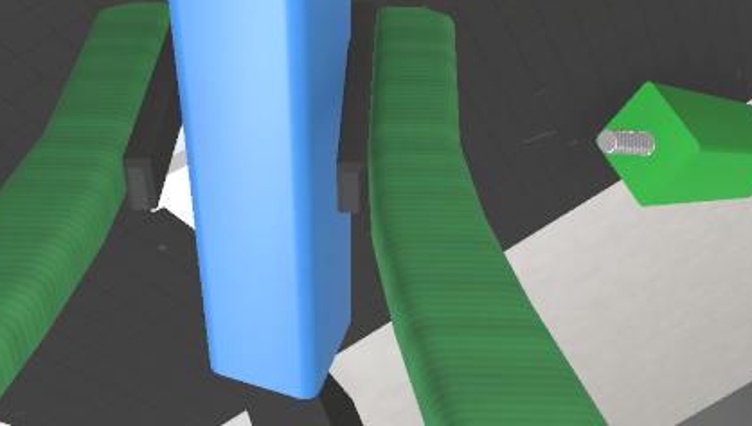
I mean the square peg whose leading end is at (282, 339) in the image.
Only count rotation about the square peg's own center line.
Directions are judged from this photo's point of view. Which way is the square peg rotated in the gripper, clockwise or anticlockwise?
Clockwise

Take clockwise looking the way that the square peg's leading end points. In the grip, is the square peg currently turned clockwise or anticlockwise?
Clockwise
